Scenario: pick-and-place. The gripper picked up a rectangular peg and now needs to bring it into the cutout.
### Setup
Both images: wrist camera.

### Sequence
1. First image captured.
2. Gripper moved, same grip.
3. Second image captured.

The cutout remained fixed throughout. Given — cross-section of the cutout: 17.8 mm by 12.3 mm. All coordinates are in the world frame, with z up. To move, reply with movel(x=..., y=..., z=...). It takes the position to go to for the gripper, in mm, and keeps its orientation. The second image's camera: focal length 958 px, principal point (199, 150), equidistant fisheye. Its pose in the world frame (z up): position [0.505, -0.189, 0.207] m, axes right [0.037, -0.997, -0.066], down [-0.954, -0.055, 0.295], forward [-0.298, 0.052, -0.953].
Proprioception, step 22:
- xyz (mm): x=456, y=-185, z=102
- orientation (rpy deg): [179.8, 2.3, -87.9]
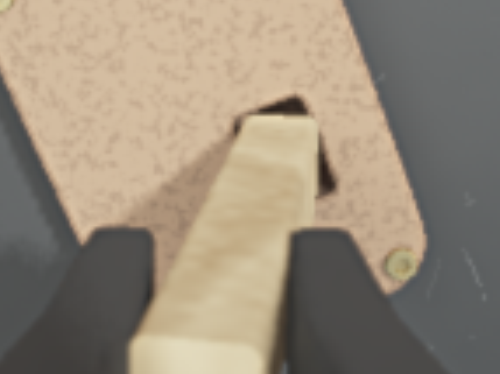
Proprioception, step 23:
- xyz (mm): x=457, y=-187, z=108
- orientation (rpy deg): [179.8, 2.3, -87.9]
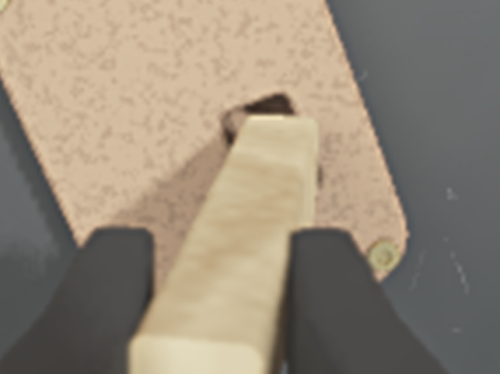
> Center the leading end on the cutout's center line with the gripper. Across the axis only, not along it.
movel(x=457, y=-185, z=108)

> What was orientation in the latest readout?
[179.8, 2.3, -87.9]

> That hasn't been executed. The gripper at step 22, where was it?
x=456, y=-185, z=102
